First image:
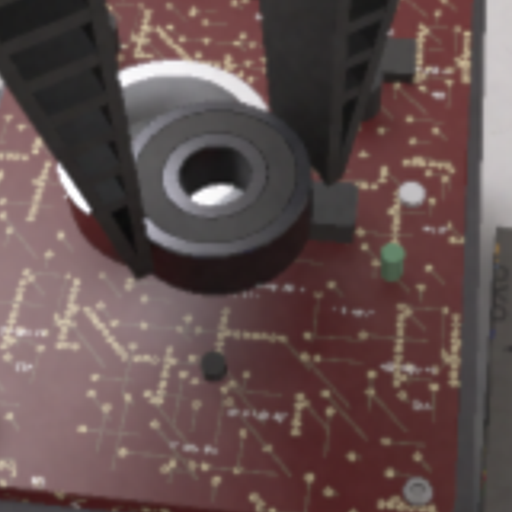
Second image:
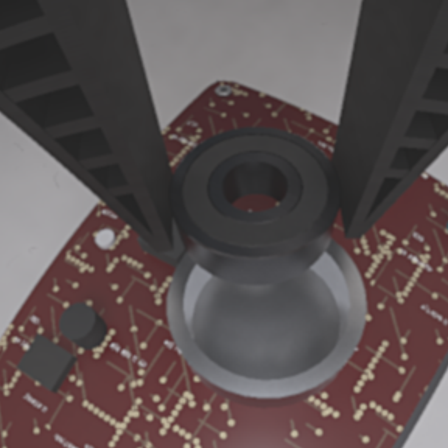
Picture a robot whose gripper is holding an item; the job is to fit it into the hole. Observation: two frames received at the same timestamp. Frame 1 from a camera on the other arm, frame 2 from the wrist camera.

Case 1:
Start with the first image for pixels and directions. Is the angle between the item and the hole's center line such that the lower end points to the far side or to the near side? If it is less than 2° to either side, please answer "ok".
ok

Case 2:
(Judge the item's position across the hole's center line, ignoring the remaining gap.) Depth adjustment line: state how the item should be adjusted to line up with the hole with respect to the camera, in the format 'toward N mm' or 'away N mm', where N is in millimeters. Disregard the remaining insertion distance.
away 16.2 mm

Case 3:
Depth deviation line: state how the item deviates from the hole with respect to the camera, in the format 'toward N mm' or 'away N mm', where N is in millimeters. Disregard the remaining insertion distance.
toward 16.2 mm

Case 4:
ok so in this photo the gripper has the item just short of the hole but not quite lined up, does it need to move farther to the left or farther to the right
farther to the left

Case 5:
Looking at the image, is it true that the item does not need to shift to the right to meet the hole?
Yes
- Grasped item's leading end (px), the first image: (219, 214)
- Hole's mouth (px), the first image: (166, 142)
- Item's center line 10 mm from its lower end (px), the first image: (215, 177)
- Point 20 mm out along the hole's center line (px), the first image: (152, 61)
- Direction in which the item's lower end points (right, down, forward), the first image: [0.01, 0.63, 0.78]
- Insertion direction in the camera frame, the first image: [0.02, 0.62, 0.78]
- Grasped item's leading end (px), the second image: (255, 217)
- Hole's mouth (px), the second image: (266, 299)
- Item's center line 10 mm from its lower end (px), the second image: (255, 188)
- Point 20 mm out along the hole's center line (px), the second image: (268, 247)
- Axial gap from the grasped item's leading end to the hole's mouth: 0.0002 m
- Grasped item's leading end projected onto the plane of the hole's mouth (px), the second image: (255, 217)
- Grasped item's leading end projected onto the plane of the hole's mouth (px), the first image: (219, 215)

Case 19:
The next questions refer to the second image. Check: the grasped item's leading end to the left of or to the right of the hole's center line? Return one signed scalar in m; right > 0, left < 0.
-0.0020

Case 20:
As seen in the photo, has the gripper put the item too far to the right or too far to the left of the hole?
It has put it too far to the left.
